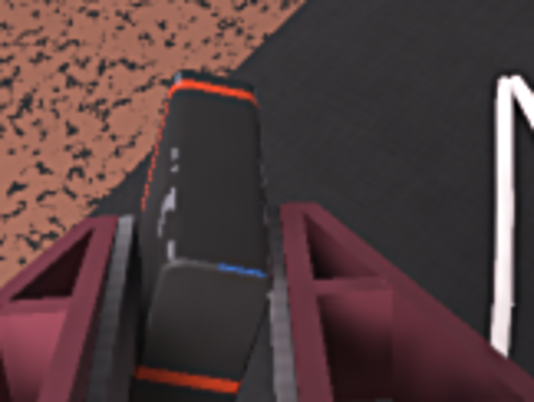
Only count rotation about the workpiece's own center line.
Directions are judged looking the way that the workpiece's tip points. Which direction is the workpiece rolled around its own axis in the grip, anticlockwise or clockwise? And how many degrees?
18° clockwise
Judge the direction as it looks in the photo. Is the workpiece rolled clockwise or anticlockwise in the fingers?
Clockwise
